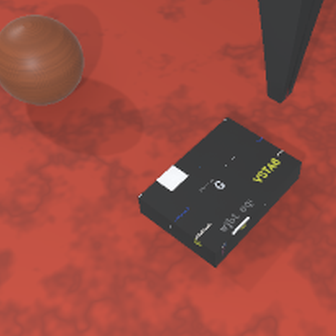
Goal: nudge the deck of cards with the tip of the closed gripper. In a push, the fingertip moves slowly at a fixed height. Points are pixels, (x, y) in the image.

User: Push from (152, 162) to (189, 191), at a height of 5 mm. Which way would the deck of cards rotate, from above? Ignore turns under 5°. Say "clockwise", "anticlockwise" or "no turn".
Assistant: anticlockwise
